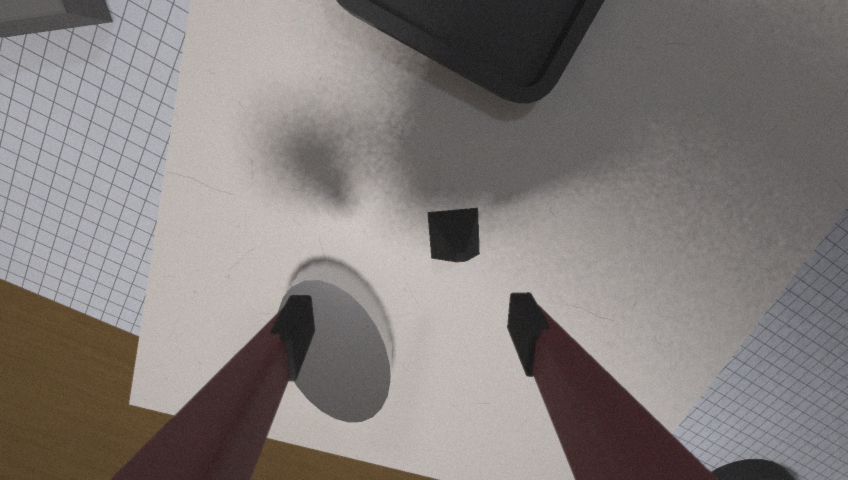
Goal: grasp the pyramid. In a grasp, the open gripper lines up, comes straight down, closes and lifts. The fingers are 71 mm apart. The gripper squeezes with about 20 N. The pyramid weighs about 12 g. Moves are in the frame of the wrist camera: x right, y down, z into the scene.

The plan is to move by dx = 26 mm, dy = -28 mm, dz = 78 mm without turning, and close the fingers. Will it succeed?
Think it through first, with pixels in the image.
Open fingertips: (399, 237) and (525, 236)
Their height above the table: 23 mm
Way in: clear.
The fingers overlap it by 14 mm from their tips.
Width at the pads: 15 mm
Once gripped, the pads press on it about 20° from head-on.
Weight: about 12 g
Center of mass: (456, 240), 4 mm horizontally from the middle of where it's gripped
The pads can hold that.
Answer: Yes.

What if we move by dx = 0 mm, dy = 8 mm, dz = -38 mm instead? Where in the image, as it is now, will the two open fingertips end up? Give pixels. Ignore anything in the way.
(275, 368) and (536, 363)

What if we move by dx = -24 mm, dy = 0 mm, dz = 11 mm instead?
(259, 308) and (440, 305)

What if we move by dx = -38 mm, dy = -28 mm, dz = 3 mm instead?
(213, 235) and (405, 234)

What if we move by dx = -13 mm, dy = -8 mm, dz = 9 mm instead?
(287, 288) and (470, 285)

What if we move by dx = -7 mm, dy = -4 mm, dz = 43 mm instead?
(324, 289) and (474, 287)

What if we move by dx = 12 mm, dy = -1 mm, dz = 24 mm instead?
(357, 299) and (524, 297)

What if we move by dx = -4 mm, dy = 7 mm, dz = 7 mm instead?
(308, 329) and (493, 327)

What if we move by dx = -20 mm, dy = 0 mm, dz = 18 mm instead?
(276, 305) and (450, 303)
